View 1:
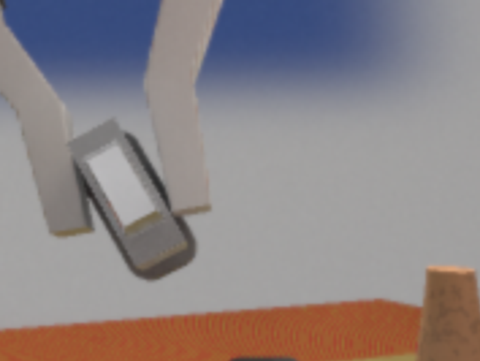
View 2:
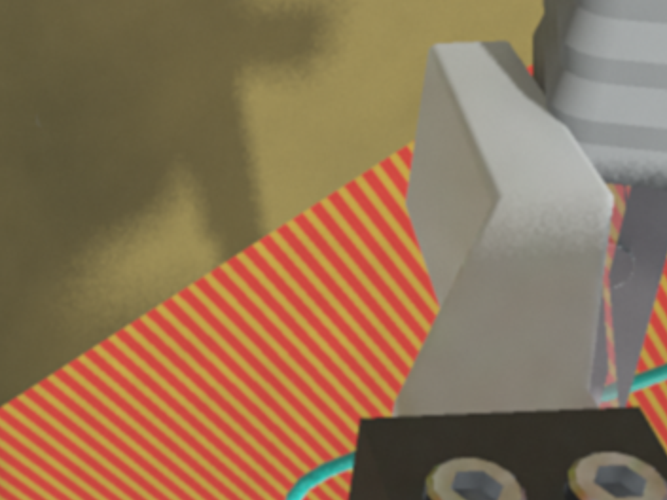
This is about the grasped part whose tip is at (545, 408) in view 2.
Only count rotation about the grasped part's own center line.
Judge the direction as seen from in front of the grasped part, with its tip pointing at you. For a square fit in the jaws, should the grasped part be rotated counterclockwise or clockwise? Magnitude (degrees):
18° clockwise
